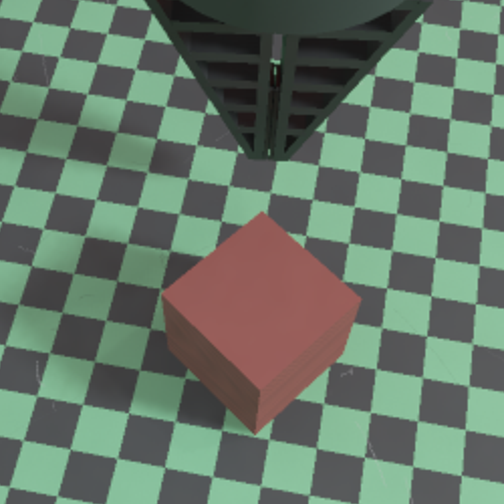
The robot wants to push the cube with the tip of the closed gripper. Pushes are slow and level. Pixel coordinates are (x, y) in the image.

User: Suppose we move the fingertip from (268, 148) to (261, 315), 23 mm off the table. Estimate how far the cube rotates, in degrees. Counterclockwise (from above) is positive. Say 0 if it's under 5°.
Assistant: 0
